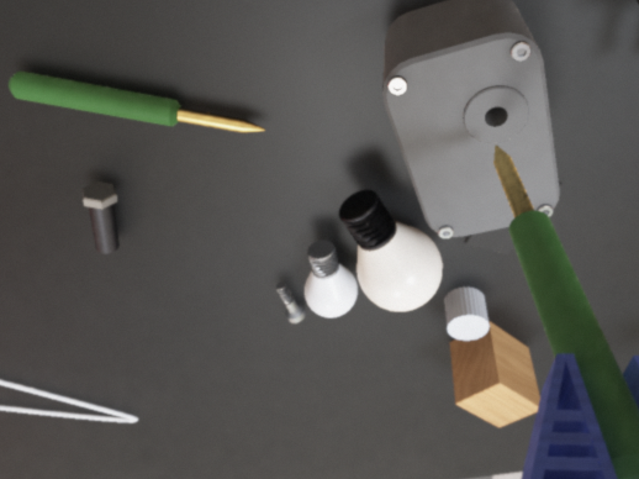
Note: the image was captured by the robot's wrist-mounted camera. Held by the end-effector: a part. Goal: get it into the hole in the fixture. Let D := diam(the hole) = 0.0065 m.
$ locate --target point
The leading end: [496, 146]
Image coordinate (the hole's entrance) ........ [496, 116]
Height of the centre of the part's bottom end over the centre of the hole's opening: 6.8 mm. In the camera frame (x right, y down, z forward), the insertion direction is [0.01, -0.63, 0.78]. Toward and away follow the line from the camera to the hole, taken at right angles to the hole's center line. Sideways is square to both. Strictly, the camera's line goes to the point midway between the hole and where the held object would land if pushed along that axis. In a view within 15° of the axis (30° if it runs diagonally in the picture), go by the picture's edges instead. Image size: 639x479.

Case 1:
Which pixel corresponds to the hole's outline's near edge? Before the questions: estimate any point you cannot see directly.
[493, 107]
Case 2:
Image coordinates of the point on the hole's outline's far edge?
[498, 126]
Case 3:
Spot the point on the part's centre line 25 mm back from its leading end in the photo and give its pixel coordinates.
[521, 206]
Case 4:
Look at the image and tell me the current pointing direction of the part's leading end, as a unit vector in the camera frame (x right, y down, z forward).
[-0.06, -0.63, 0.77]
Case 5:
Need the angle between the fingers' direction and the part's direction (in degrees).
5 degrees
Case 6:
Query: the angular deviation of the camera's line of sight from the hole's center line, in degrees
33 degrees
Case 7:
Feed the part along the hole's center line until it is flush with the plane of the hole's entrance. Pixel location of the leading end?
[492, 132]
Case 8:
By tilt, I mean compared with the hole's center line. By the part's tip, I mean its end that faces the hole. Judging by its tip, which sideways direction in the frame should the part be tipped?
Right
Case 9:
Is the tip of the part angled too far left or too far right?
Too far left
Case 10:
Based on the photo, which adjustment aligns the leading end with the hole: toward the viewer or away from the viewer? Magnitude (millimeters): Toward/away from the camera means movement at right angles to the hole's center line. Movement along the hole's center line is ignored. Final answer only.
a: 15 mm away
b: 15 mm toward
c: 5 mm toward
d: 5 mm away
c
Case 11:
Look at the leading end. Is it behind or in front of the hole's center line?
behind
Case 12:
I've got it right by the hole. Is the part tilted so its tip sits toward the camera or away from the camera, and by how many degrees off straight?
Tip toward the camera, 2°
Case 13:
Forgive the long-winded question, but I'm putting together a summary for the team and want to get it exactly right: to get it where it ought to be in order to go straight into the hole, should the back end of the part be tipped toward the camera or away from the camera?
Toward
